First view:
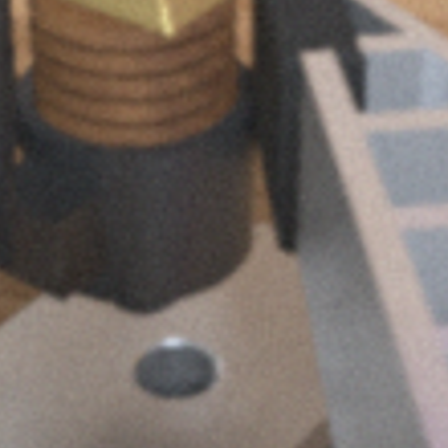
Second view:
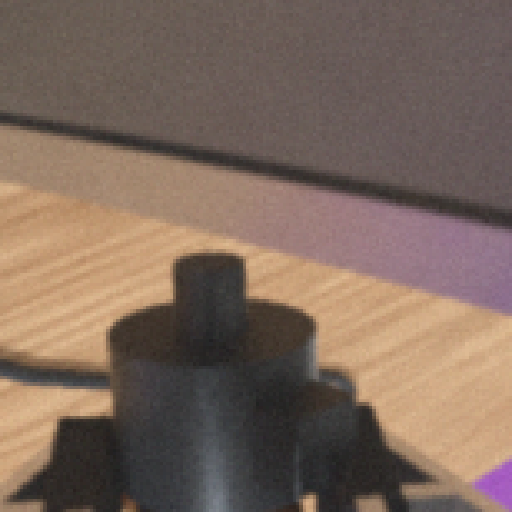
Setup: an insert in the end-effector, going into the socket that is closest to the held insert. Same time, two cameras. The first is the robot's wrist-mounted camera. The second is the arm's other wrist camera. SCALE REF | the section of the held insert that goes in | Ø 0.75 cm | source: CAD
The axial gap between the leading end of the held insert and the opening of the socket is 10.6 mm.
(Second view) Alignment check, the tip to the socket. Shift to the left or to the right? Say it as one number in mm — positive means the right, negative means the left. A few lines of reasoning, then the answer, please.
Tip at [208, 260], socket at [173, 157]
Gap along the axis ≈ 10.6 mm
Pushed straight in, it lands at [204, 156]
Its miss has a component of 31.4 px to the right
Scale that way ≈ 10.36 px/mm
Offset = 31.4 / 10.36 = 3.0 mm
Final answer: -3.0

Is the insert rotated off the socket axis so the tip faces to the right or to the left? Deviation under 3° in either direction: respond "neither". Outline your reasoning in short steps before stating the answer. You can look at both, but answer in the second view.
Tip at [208, 260]
20 mm back along its center line: [216, 445]
If it were straight, that would be at [215, 443]
The difference has a component of 0.8 px to the right
At about 9.56 px/mm, that's 0.8 / 9.56 = 0.1 mm
Its tail end leans asin(0.1 / 20) = 0° that way
Final answer: neither

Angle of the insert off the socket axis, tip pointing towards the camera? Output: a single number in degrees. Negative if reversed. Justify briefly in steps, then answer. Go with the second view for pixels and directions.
Tip at [208, 260]
20 mm back along its center line: [216, 445]
If it were straight, that would be at [215, 443]
The difference has a component of 1.4 px nearer to the camera
At about 4.13 px/mm, that's 1.4 / 4.13 = 0.3 mm
Its tail end leans asin(0.3 / 20) = 1° that way, so its tip points further from the camera
Final answer: -1
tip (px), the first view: [143, 291]
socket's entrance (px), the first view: [176, 368]
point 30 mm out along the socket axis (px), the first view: [171, 117]
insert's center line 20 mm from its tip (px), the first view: [136, 118]
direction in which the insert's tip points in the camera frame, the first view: [0.05, 0.92, 0.40]
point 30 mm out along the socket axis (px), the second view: [186, 438]
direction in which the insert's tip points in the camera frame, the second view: [-0.05, -0.94, -0.35]
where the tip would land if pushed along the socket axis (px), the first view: [146, 373]

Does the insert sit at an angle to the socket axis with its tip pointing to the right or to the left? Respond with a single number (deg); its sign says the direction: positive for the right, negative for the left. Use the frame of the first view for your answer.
0
